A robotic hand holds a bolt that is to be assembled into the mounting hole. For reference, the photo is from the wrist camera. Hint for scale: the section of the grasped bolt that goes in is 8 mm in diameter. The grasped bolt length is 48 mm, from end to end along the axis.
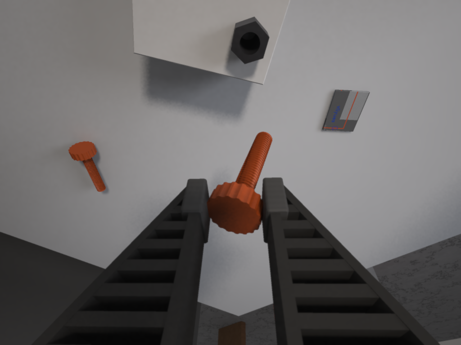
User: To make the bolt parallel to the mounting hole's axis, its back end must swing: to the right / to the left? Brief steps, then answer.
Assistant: Tip at x=264, y=138
30 mm back along its center line: x=246, y=180
If it were straight, that would be at x=270, y=182
The difference has a component of 23.0 px to the left
At about 2.66 px/mm, that's 23.0 / 2.66 = 8.6 mm
Its back end leans asin(8.6 / 30) = 17° that way, so its tip points to the right
Answer: Right
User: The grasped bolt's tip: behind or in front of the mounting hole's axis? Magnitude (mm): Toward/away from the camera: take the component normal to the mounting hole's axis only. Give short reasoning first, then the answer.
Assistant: Tip at x=264, y=138, mounting hole at x=249, y=43
Gap along the axis ≈ 25.6 mm
Pushed straight in, it lands at x=260, y=112
Its miss has a component of 69.5 px away from the viewer
Scale that way ≈ 2.0 px/mm
Offset = 69.5 / 2.0 = 34.8 mm
Answer: 34.8 mm behind
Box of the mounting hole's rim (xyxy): [239, 32, 260, 54]
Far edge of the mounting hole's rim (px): x=251, y=54
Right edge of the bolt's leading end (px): x=272, y=138
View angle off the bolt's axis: 35°
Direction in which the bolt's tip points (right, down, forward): [0.31, -0.65, 0.69]
